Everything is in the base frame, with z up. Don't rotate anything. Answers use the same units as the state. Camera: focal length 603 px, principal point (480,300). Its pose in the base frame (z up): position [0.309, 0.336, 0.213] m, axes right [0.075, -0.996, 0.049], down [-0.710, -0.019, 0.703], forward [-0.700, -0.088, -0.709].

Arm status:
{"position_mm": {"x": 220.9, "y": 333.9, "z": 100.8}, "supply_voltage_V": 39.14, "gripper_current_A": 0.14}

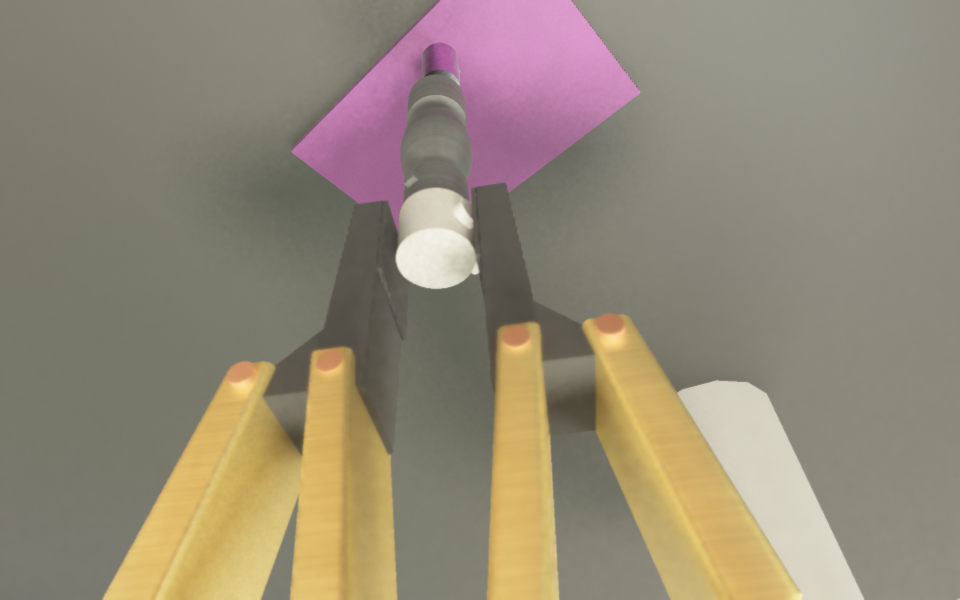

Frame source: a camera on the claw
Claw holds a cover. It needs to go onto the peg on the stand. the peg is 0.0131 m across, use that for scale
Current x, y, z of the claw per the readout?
{"x": 220.9, "y": 333.9, "z": 100.8}
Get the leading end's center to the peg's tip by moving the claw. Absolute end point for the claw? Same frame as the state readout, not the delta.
{"x": 220.2, "y": 332.8, "z": 90.7}
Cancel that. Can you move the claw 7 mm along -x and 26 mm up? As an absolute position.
{"x": 213.9, "y": 333.9, "z": 126.8}
